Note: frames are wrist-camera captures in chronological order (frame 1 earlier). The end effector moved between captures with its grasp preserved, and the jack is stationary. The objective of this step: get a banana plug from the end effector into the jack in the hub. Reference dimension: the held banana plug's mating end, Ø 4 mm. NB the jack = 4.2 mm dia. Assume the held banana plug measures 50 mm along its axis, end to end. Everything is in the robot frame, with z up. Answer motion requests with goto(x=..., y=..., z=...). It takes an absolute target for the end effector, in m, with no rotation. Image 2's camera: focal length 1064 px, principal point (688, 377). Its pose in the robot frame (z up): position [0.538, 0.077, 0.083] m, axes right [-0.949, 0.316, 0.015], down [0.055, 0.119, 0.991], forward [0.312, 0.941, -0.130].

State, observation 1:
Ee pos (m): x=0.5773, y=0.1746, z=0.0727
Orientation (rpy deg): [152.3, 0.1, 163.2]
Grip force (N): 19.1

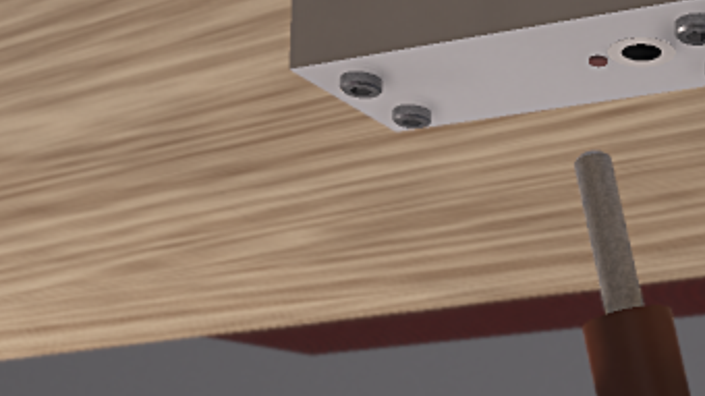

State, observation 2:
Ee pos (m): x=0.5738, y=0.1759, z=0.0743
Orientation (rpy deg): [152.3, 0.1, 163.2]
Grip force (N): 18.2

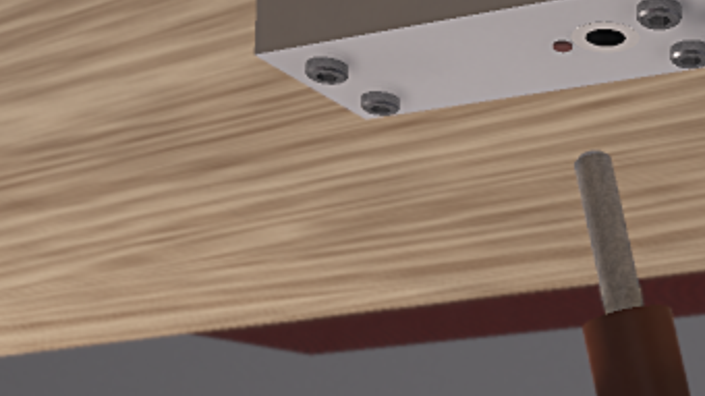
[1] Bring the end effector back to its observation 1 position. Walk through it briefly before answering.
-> Now at x=0.5738, y=0.1759, z=0.0743
Move by x=0.0035, y=-0.0013, z=-0.0016
x: 0.5738 + 0.0035 = 0.5773
y: 0.1759 - 0.0013 = 0.1746
z: 0.0743 - 0.0016 = 0.0727
Answer: goto(x=0.5773, y=0.1746, z=0.0727)
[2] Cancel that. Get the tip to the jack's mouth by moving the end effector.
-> goto(x=0.5714, y=0.1742, z=0.0624)
